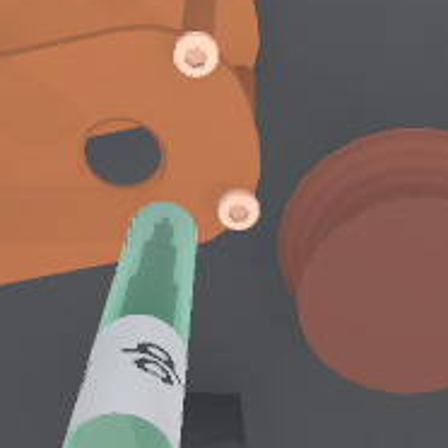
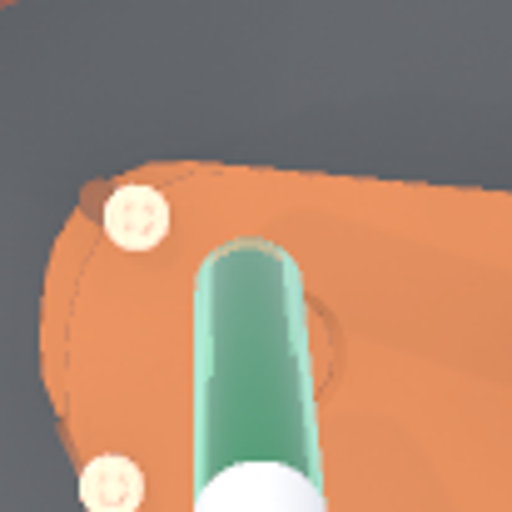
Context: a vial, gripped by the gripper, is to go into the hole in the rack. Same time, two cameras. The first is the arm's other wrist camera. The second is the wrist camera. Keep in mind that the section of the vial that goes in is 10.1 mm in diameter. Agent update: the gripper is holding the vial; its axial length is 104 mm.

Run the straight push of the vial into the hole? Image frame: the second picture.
Not yet. Swing the vial's back end 6 degrees right and 16 degrees up in the image, pivoting on its tip. Shift the vial 4.5 mm right and 7.7 mm down in the image. Then slide it straight in.
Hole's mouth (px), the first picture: (121,158)
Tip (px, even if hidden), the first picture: (163,233)
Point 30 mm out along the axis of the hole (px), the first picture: (102,269)
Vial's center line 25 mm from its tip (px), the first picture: (153,284)
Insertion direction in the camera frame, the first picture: [0.02, -0.58, 0.81]
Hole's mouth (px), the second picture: (277,356)
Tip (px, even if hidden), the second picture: (248,285)
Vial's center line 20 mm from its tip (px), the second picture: (252,365)
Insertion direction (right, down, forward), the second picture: [-0.11, -0.12, 0.99]
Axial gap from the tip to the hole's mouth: 11.8 mm
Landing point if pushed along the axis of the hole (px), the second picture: (232,277)
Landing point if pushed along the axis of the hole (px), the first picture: (167,192)
